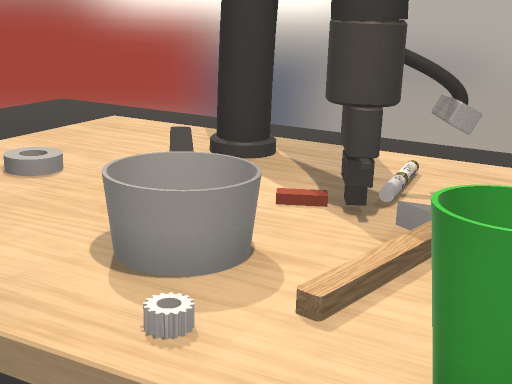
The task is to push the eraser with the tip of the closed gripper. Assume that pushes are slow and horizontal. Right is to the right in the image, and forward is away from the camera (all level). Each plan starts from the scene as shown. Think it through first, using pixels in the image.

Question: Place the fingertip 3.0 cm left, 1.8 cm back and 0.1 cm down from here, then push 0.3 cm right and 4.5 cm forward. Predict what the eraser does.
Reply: Center of mass: (301, 197)
Path: (326, 207) to (325, 194)
Looking along the push, its line passes 2.5 cm right of the center of mass.
Pushing on the right turns it counterclockwise.
Answer: It slides, and turns counterclockwise by about 60° (seen from above).

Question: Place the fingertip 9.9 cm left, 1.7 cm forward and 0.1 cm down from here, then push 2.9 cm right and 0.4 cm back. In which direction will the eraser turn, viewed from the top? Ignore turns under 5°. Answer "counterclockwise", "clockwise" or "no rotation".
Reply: Center of mass: (301, 197)
Path: (256, 195) to (285, 197)
The line of the push goes through the center of mass.
That leaves almost no lever to turn it.
Answer: no rotation

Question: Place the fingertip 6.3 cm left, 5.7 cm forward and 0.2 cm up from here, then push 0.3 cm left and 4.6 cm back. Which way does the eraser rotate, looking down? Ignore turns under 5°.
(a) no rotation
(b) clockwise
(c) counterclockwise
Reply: Center of mass: (301, 197)
Path: (289, 183) to (289, 195)
Looking along the push, its line passes 1.3 cm right of the center of mass.
Pushing on the right turns it counterclockwise.
Answer: c

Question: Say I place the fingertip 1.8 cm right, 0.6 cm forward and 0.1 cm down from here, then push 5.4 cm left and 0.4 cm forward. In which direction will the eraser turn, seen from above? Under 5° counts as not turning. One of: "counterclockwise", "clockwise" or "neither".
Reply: Center of mass: (301, 197)
Path: (371, 202) to (318, 199)
The line of the push goes through the center of mass.
That leaves almost no lever to turn it.
Answer: neither

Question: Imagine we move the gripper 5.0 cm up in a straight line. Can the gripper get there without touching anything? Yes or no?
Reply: Path of the gripper's tip: (354, 201) to (358, 153)
Height above the table: 0.6 cm to 5.5 cm
Nothing is in the way.
Answer: Yes

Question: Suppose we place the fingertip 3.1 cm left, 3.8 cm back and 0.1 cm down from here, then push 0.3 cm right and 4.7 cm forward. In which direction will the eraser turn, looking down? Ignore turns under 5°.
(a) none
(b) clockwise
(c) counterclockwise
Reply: Center of mass: (301, 197)
Path: (327, 213) to (326, 199)
Looking along the push, its line passes 2.5 cm right of the center of mass.
Pushing on the right turns it counterclockwise.
Answer: c
